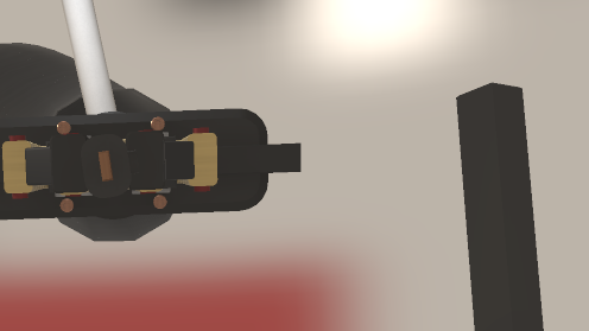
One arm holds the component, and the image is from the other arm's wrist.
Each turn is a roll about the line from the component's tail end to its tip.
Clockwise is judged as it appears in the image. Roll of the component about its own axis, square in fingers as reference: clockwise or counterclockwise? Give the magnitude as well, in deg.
Counterclockwise, 6 deg
